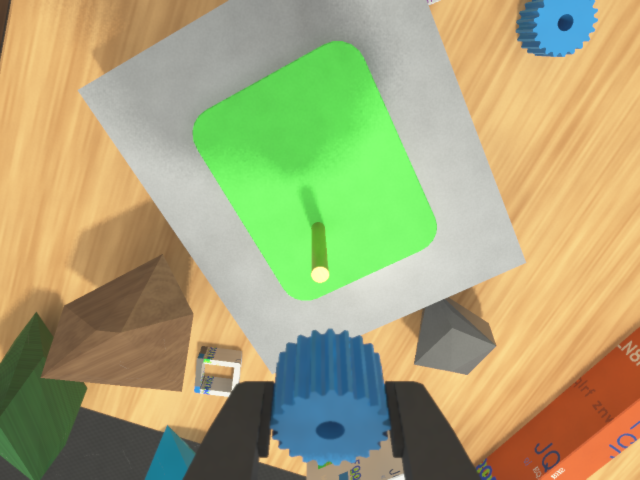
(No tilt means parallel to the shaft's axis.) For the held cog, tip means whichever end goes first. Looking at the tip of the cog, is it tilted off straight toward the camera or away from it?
Toward
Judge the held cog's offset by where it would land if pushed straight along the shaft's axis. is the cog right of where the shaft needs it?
yes
